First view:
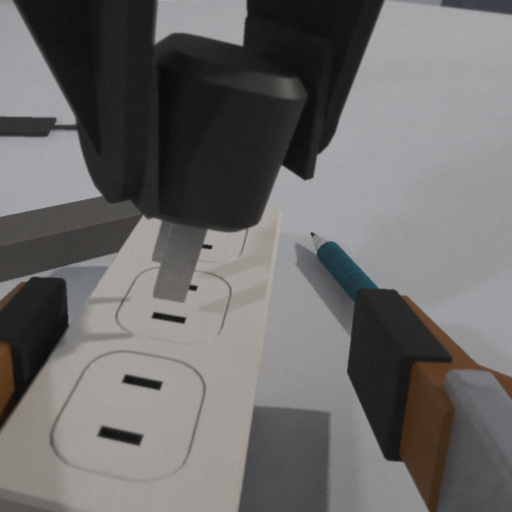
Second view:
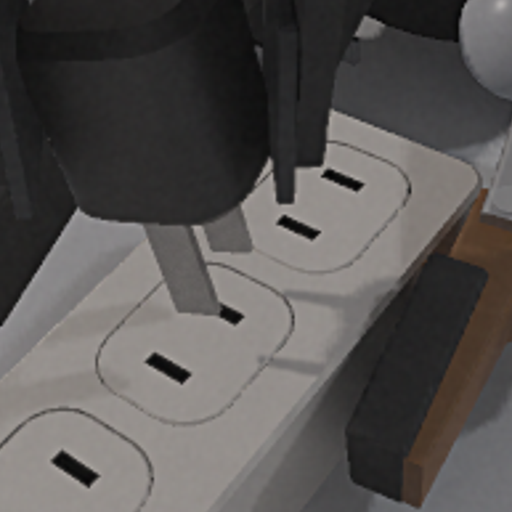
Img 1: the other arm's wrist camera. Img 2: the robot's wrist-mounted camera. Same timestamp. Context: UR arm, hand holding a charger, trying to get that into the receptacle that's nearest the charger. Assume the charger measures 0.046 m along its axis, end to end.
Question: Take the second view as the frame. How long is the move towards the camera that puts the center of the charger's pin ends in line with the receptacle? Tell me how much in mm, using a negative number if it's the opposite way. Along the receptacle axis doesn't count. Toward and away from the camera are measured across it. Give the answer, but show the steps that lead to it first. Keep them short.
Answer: The second view: leading end at [216, 280], receptacle at [195, 338]
The first view: leading end at [166, 280], receptacle at [175, 301]
Let g be the gap along the axis, d the offset away from the second view's camera, and s the offset to the right in the second view
s ≈ 4.3 mm
In the second view it looks 7.6 mm out along the axis: 0.62 g + 0.78 d - 0.02 s = 7.6
In the first view it looks 4.2 mm out along the axis: 0.82 g - 0.48 d - 0.31 s = 4.2
Solving: g = 8.5 mm, d = 3.1 mm
So: 3.1
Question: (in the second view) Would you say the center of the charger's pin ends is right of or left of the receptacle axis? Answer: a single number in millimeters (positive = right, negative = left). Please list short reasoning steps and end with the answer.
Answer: Leading end at [216, 280], receptacle at [195, 338]
Gap along the axis ≈ 8.5 mm
Pushed straight in, it lands at [221, 318]
Its miss has a component of 29.2 px right
Scale that way ≈ 6.8 px/mm
Offset = 29.2 / 6.8 = 4.3 mm
So: 4.3
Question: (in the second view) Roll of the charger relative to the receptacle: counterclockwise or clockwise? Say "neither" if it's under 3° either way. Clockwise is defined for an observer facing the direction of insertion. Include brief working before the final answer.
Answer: Across its leading end, its midline runs from [197, 279] to [236, 282]
Matched to the receptacle, that would run from [200, 275] to [233, 286]
So it's rolled about 16° counterclockwise
So: Counterclockwise
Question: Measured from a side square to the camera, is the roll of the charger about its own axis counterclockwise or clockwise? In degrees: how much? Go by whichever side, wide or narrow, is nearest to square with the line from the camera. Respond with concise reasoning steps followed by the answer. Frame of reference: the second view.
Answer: Across its leading end, its midline runs from [197, 279] to [236, 282]
Square to the camera, that would run from [195, 288] to [237, 273]
So it's rolled about 35° clockwise
So: Clockwise, 35°
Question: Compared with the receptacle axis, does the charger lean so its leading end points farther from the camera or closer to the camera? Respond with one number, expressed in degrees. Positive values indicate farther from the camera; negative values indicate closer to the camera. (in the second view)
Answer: -8
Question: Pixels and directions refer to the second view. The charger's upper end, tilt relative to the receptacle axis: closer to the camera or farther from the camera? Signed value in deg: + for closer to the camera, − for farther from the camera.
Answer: -8
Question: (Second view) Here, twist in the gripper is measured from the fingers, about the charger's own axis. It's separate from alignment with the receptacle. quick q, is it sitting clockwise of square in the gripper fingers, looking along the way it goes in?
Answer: yes
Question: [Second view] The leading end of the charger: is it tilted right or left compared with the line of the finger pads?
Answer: Right
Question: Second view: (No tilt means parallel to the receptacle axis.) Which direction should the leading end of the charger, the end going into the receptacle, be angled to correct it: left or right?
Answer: left
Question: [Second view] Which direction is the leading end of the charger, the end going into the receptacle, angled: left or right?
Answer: right
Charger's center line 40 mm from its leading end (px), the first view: [222, 89]
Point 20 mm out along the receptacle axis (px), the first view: [179, 219]
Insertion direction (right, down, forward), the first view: [-0.02, 0.87, 0.49]
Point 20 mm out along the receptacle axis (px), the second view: [179, 245]
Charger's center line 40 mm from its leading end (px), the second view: [129, 33]
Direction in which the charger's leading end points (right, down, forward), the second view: [0.28, 0.71, 0.65]
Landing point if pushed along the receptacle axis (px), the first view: [165, 313]
